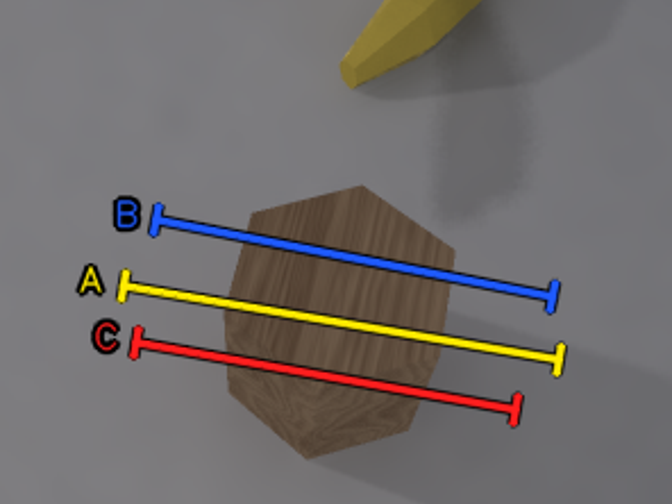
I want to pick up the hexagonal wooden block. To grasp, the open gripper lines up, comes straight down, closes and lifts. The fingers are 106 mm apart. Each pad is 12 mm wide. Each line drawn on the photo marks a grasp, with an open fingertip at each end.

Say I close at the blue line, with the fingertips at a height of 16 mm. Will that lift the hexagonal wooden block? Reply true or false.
false
